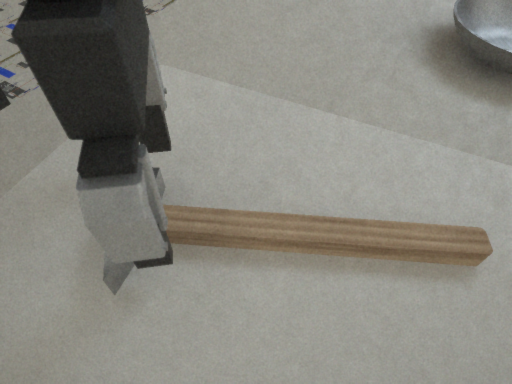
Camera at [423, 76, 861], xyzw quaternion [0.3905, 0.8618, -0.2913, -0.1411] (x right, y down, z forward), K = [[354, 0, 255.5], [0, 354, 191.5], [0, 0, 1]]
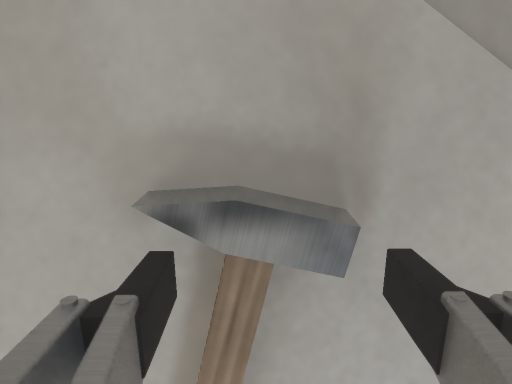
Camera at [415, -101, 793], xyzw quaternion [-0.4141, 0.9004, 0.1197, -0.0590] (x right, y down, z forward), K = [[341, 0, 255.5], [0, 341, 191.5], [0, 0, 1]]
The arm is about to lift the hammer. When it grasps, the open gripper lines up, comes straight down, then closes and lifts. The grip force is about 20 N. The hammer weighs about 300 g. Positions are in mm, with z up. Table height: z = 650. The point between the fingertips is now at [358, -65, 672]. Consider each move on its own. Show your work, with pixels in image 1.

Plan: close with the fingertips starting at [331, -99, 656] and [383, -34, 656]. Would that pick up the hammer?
Open fingertips: [160, 165] and [162, 261]
Their height above the table: 6 mm
Way in: clear.
The fingers overlap it by 16 mm from their tips.
Width at the pads: 53 mm
Once gripped, the pads press on it about 15° from head-on.
Weight: about 300 g
Center of mass: [159, 218], 11 mm horizontally from the middle of where it's gripped
The pads can hold that.
Answer: Yes

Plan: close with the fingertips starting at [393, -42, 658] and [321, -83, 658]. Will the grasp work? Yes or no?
Open fingertips: [141, 263] and [182, 166]
Their height above the table: 8 mm
Way in: a finger hits the hammer at [120, 250].
Answer: No

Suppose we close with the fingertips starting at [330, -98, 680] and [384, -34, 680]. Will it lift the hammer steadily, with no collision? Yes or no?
Open fingertips: [154, 142] and [152, 242]
Their height above the table: 30 mm
Way in: clear.
Between the pads: nothing. They close 8 mm short of it.
Answer: No
